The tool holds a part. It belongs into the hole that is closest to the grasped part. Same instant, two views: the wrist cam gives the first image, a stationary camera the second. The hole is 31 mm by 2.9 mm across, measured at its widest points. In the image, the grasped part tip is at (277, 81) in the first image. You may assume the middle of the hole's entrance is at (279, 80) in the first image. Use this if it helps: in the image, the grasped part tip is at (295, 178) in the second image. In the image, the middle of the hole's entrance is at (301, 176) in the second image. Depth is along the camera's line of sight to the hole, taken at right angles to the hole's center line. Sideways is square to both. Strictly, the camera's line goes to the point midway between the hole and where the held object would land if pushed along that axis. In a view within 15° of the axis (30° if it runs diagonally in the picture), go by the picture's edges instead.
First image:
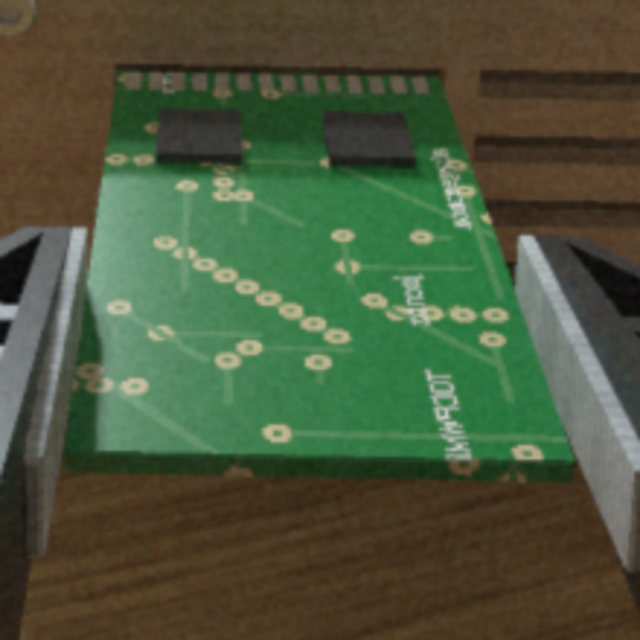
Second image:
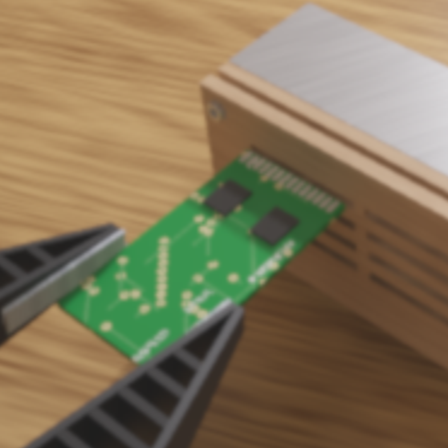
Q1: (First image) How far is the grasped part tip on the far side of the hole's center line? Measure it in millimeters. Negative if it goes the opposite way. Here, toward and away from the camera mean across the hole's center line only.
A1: -1

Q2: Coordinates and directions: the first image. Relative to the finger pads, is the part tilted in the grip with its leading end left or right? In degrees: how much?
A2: 0°

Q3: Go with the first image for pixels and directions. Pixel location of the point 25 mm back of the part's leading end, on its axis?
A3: (291, 215)

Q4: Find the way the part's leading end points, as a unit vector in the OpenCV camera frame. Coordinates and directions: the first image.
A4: [0.02, -0.33, 0.94]

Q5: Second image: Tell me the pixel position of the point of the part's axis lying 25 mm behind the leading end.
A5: (216, 247)

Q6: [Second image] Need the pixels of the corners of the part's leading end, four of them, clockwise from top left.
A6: (247, 148), (346, 204), (346, 209), (248, 153)

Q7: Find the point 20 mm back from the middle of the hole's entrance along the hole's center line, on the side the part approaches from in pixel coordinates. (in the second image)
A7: (238, 230)

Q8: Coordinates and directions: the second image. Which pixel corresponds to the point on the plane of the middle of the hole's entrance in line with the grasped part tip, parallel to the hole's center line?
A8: (300, 174)

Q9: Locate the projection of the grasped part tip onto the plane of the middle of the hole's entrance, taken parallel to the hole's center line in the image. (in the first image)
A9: (277, 74)
